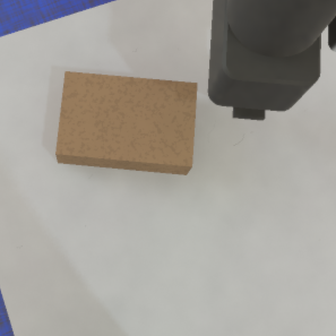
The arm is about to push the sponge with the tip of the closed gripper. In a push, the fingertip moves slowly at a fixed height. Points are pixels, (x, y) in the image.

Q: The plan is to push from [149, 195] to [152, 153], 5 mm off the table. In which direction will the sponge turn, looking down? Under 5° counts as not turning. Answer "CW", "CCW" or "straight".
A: CCW
